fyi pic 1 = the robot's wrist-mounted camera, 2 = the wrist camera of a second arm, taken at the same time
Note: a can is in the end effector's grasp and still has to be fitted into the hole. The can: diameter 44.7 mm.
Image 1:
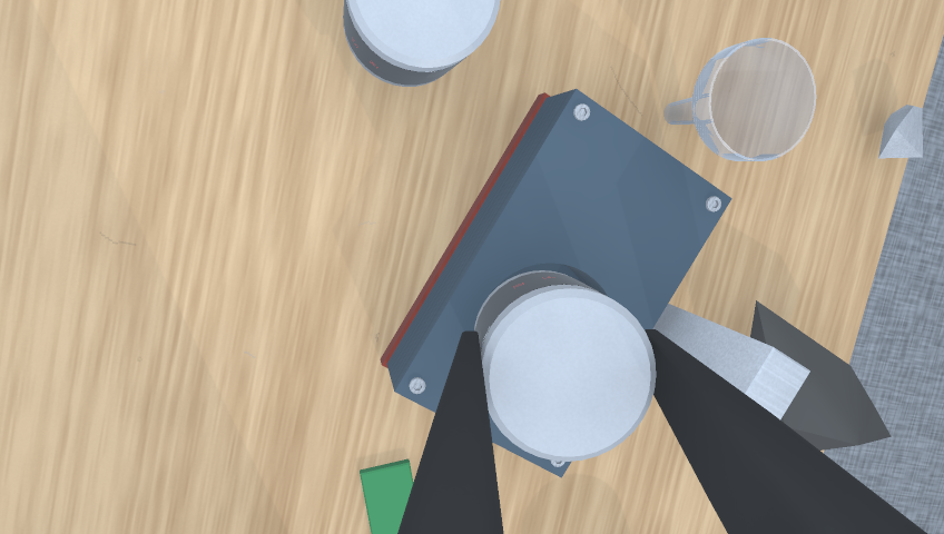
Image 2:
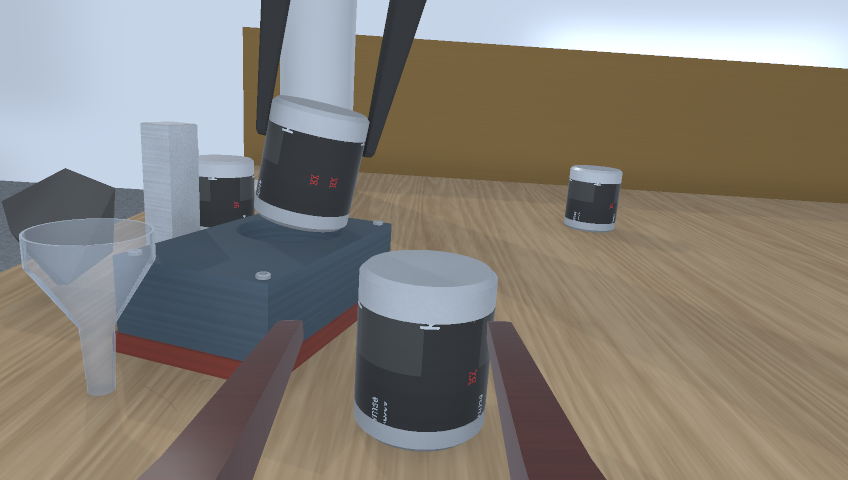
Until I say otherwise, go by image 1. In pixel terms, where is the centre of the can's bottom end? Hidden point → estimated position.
(540, 336)

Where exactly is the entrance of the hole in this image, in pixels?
(546, 337)

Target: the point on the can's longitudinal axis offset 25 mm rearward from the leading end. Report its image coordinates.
(552, 353)

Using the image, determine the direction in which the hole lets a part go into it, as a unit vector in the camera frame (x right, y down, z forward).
[-0.20, -0.15, 0.97]

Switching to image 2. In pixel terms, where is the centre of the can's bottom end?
(300, 217)

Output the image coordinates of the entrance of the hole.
(291, 229)

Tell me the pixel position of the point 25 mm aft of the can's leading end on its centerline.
(310, 167)

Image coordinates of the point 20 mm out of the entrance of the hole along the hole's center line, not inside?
(291, 188)

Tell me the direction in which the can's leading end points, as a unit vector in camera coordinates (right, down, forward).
[-0.24, 0.93, 0.26]

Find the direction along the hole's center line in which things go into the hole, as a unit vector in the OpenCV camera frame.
[-0.07, 0.97, 0.24]

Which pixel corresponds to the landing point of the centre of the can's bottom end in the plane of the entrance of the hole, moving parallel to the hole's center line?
(300, 230)

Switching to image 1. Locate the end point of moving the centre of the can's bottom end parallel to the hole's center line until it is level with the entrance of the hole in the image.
(534, 332)

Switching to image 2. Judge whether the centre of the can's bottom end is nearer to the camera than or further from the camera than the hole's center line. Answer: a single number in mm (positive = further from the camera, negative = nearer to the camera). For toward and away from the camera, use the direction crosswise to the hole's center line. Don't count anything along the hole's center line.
-1.9

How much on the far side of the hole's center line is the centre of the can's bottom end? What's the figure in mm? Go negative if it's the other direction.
-1.9

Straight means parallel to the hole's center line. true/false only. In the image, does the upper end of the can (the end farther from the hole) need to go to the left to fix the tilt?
true

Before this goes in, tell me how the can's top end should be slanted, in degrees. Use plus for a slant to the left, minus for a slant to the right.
+9.8°

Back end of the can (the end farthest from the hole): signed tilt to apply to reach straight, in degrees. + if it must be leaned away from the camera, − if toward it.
3.9°
